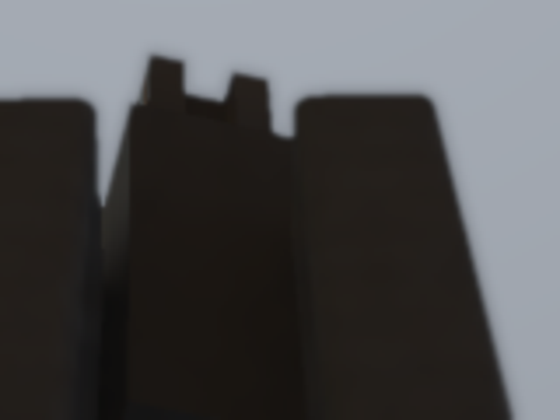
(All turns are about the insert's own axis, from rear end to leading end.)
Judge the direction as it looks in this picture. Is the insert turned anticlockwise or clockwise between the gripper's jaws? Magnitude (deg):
Clockwise, 14°
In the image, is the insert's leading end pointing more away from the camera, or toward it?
Away
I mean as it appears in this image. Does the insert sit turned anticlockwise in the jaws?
No
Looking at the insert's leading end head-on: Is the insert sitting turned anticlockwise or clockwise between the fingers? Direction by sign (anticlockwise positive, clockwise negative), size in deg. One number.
14
